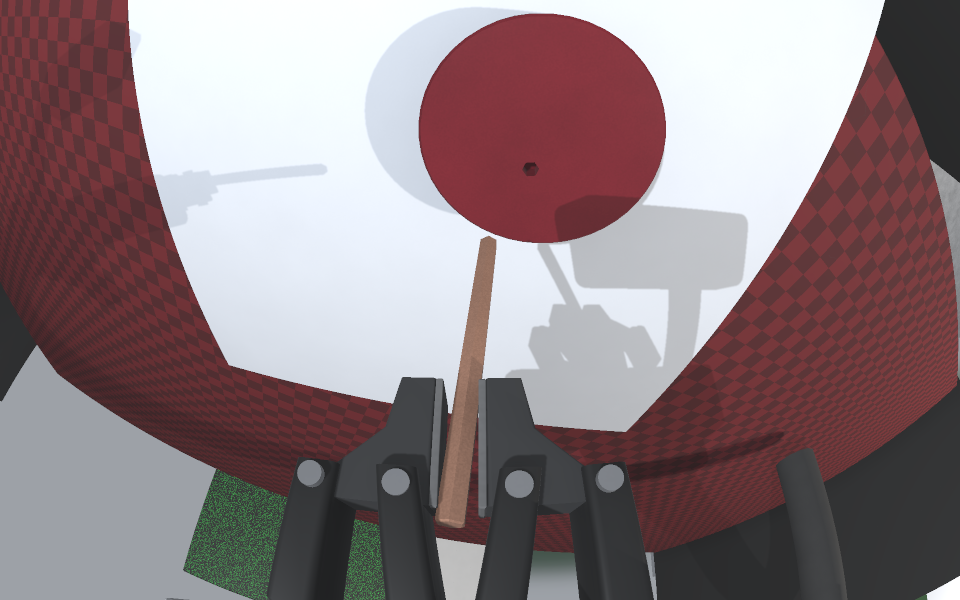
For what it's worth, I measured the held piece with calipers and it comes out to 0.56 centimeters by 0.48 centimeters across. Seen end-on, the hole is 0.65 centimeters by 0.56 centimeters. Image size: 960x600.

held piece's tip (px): [488, 242]
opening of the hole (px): [530, 169]
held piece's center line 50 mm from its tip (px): [470, 378]
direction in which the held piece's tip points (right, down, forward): [0.09, -0.67, 0.73]
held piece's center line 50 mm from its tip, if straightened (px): [476, 380]
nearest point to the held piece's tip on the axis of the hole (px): [536, 220]
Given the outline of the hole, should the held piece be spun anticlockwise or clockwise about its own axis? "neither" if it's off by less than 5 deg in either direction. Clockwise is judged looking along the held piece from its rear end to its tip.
clockwise
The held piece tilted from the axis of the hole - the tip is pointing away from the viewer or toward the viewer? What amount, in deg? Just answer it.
away, 1 deg
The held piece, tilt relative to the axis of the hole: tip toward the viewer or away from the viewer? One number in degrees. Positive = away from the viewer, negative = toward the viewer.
1
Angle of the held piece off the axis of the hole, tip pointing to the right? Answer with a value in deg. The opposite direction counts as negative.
2
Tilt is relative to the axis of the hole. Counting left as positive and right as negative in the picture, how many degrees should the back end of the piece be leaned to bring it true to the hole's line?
-2°
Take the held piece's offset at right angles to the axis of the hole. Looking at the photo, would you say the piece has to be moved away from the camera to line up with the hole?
No
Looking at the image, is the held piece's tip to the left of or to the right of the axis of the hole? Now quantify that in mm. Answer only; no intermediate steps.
left, 14 mm
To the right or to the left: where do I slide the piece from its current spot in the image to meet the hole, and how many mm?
To the right, 14 mm
